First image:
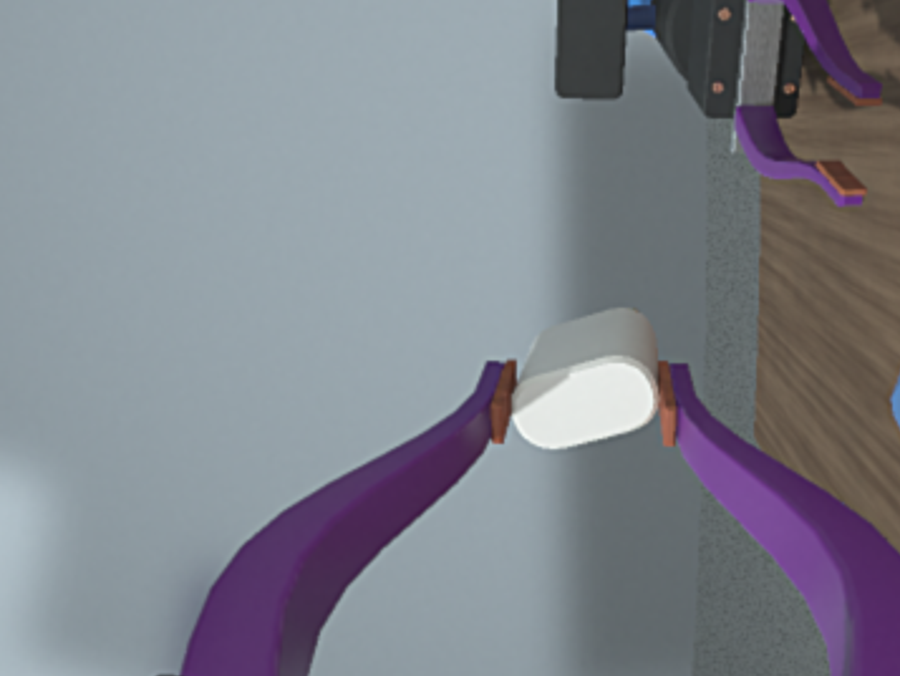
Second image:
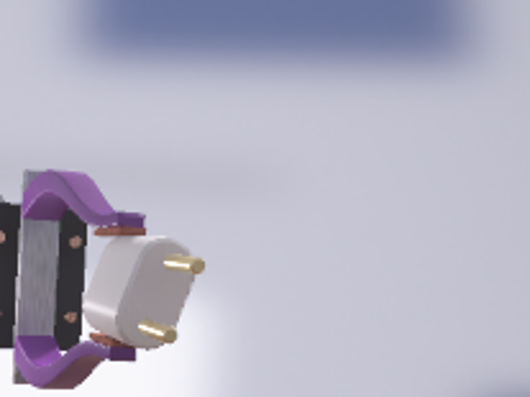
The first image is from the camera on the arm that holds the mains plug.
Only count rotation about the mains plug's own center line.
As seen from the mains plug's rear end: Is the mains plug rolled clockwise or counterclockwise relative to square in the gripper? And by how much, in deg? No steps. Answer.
18.7° counterclockwise

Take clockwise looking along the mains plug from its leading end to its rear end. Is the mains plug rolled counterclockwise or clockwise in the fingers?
clockwise

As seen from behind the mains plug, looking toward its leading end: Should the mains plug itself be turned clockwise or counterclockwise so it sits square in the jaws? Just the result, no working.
clockwise
